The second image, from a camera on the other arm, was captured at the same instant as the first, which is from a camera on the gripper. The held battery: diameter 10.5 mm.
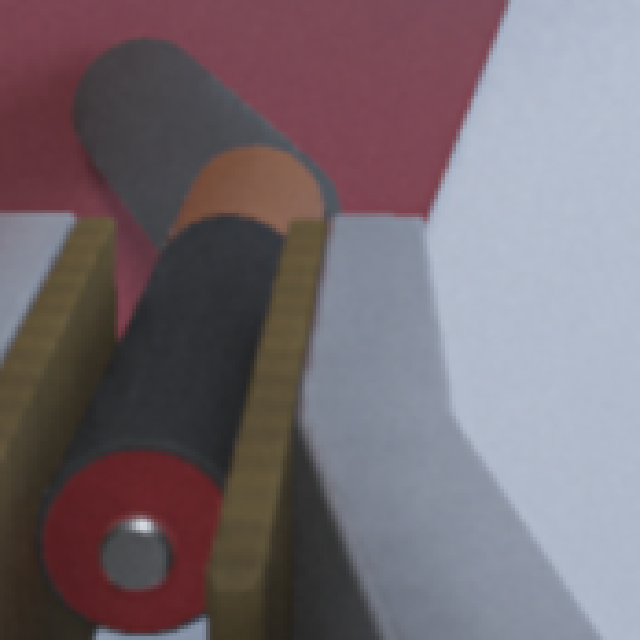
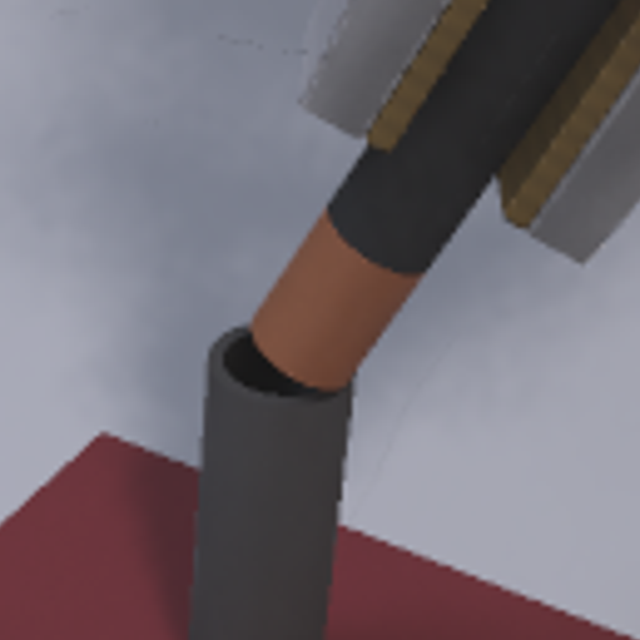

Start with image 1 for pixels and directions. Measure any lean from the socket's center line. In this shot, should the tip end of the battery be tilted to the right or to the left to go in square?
It should be tilted to the left.
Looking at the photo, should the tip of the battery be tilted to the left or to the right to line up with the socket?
To the left.
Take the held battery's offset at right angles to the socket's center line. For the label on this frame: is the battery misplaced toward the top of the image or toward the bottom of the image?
Top
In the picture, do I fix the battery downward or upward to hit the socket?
Fix it downward in the picture.
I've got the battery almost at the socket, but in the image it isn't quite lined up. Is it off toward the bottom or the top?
top
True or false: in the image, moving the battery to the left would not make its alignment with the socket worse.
False
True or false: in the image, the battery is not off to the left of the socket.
False
